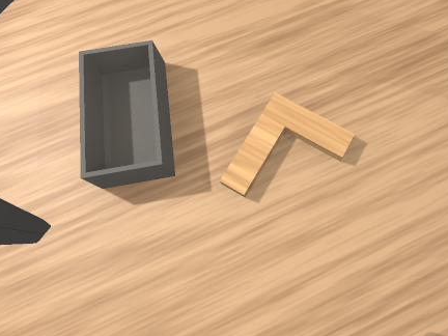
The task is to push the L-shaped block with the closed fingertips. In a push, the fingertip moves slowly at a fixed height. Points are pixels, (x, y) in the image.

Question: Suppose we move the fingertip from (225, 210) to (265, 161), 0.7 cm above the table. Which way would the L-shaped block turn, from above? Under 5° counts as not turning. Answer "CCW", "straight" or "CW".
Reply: straight
